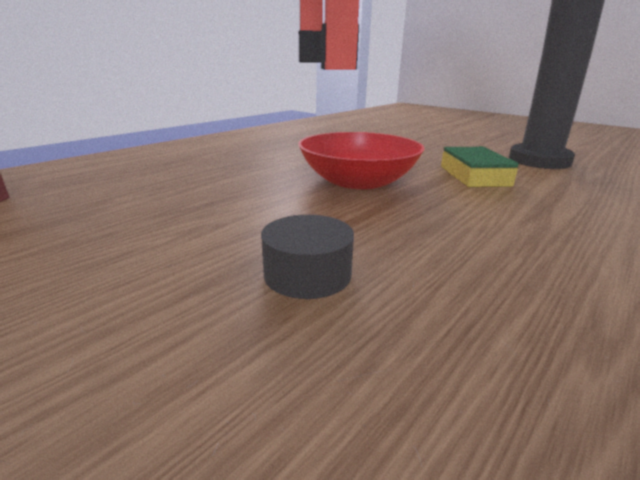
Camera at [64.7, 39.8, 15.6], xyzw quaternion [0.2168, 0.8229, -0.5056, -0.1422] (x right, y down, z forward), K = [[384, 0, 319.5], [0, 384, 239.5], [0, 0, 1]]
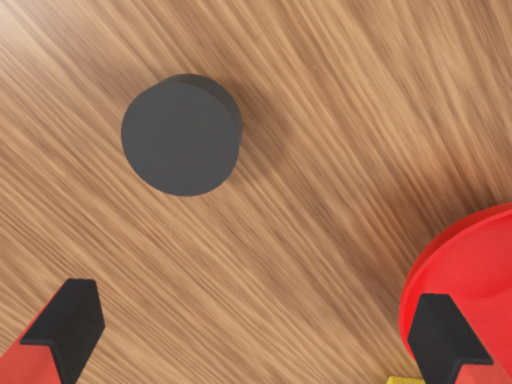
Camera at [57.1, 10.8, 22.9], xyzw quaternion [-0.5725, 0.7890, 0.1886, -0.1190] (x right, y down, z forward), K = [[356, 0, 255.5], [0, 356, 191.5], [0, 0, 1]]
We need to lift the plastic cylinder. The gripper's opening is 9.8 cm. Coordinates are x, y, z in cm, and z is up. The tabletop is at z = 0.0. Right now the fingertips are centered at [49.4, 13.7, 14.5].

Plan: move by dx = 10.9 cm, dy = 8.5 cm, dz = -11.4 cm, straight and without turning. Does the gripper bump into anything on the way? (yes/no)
no

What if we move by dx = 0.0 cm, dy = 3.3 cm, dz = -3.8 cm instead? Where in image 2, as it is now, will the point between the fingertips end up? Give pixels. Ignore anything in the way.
[184, 262]

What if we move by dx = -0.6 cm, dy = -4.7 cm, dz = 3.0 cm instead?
[461, 382]

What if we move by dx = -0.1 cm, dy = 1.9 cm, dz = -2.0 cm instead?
[209, 284]
